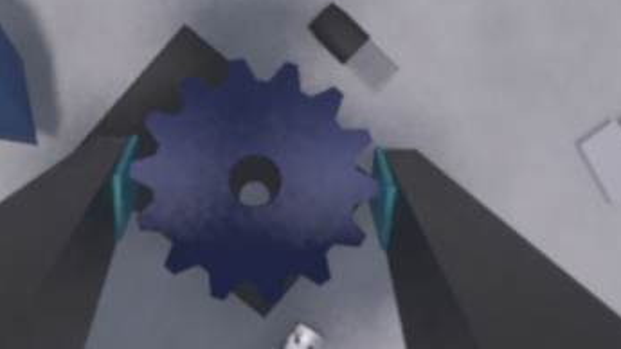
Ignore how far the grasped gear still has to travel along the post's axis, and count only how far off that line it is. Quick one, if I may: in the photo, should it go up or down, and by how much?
Down, 4 mm
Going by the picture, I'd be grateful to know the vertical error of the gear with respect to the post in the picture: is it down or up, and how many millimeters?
Up, 4 mm
